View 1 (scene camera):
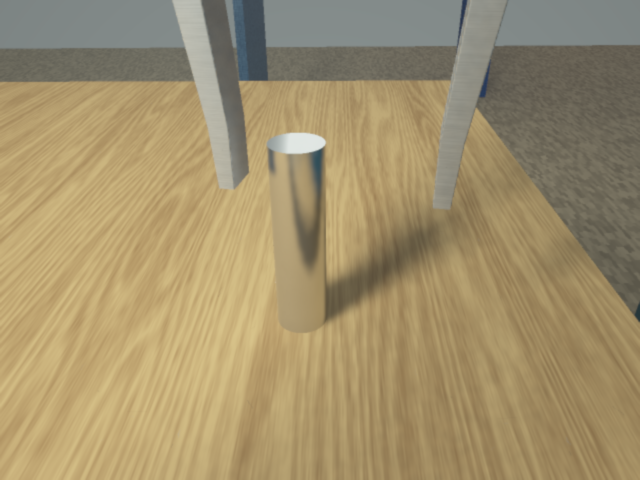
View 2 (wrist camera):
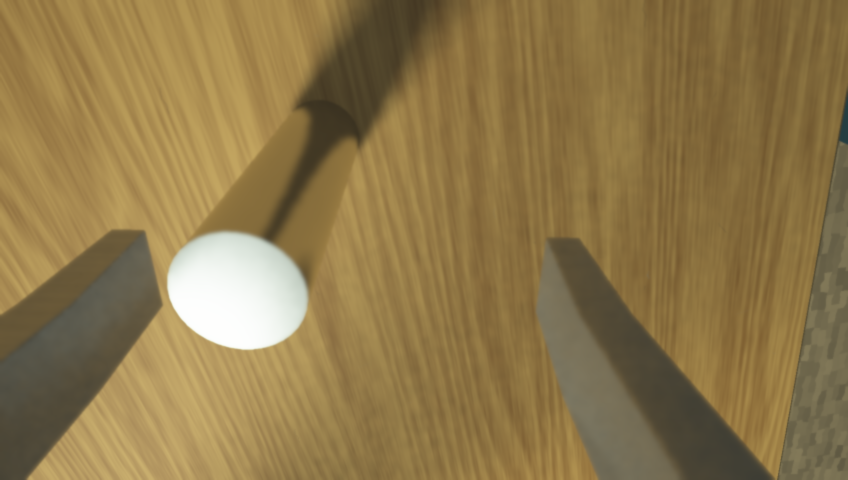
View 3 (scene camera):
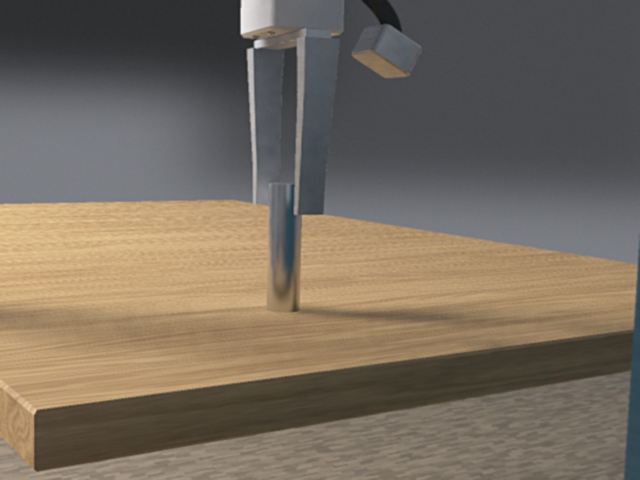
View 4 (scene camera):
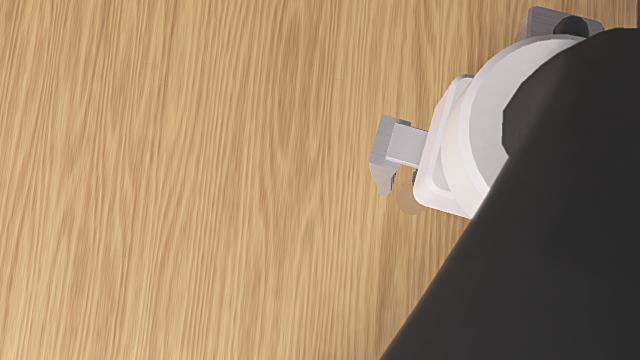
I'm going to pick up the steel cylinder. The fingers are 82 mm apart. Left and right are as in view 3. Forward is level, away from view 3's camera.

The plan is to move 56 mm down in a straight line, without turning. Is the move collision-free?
Yes
